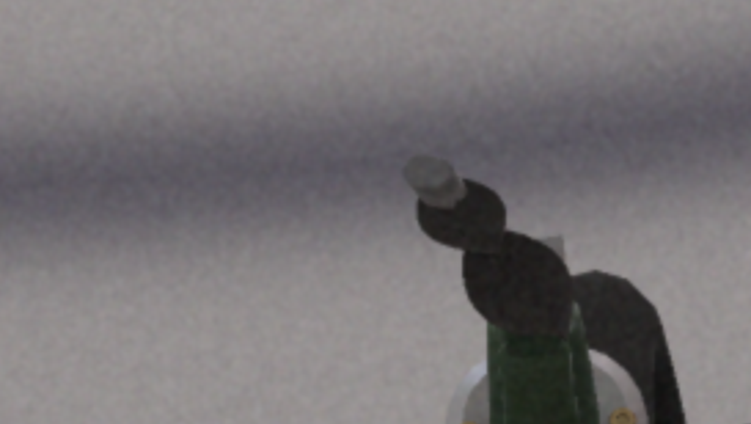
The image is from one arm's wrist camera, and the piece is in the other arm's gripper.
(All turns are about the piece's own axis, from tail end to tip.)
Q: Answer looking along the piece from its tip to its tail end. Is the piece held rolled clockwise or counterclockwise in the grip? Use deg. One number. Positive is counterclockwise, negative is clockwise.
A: -16
